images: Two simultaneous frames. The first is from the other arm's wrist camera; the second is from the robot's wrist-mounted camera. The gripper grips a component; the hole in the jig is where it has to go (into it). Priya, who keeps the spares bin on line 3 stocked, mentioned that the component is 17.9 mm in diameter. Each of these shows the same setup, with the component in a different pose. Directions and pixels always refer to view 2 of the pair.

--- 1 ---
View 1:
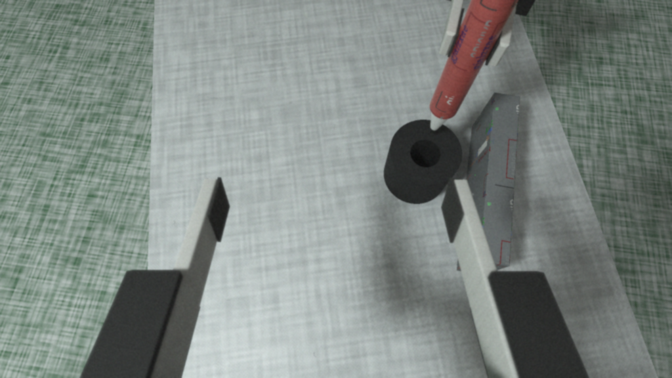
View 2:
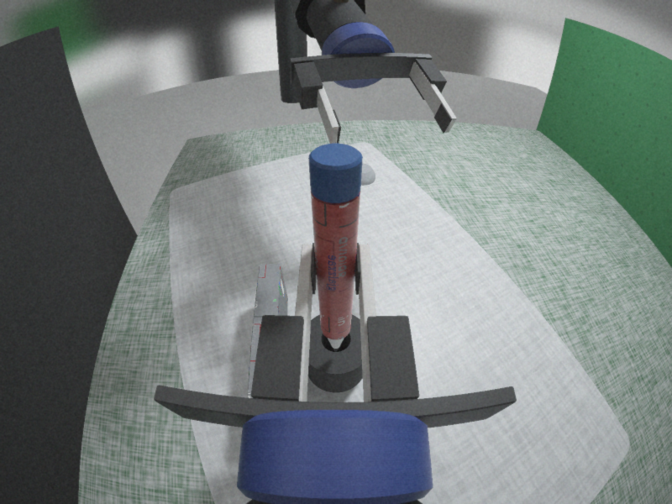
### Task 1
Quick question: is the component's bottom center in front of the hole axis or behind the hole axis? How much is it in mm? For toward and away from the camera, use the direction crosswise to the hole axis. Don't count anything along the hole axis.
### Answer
13.4 mm in front
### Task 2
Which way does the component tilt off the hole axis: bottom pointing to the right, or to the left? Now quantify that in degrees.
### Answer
0°
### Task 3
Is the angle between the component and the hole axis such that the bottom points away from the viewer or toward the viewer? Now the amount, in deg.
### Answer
0°
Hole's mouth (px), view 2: [336, 338]
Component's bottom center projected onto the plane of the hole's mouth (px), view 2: [335, 354]
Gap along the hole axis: 7.9 mm

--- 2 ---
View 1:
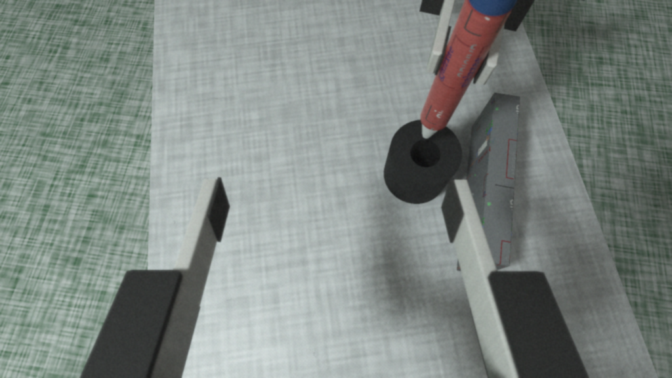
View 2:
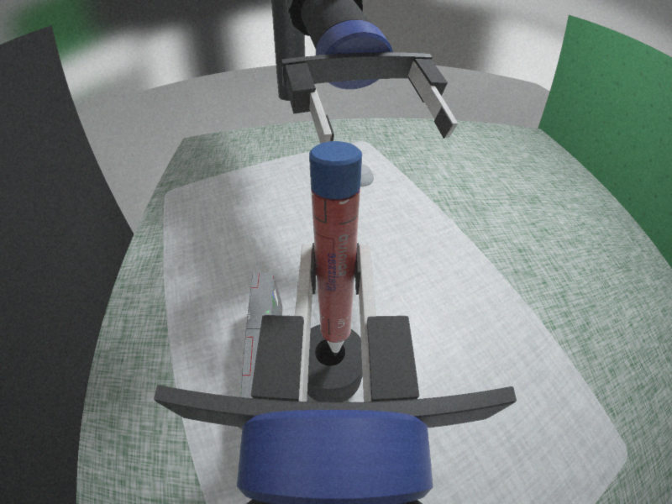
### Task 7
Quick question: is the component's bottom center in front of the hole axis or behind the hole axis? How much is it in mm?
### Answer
5.9 mm in front
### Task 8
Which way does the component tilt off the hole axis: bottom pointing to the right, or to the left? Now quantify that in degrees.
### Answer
0°
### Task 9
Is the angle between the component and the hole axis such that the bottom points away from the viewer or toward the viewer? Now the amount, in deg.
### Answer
3° toward
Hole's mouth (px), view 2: [330, 352]
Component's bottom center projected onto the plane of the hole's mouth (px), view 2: [335, 359]
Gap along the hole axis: 8.6 mm

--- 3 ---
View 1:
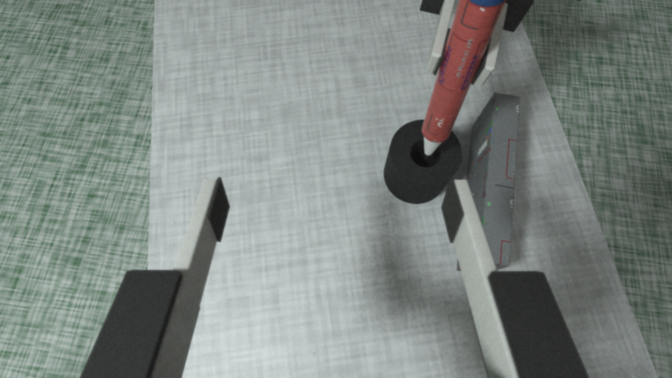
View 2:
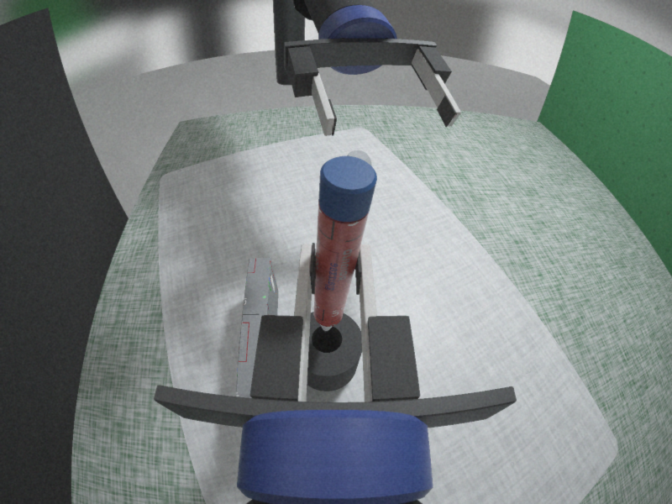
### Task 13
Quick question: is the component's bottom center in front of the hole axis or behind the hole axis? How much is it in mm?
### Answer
4.8 mm behind
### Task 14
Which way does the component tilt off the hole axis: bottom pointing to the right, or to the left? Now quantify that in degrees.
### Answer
3° left
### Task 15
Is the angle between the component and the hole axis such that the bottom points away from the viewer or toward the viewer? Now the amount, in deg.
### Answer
6° away
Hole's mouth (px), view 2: [326, 338]
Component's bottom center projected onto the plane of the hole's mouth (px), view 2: [325, 332]
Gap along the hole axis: 2.5 mm
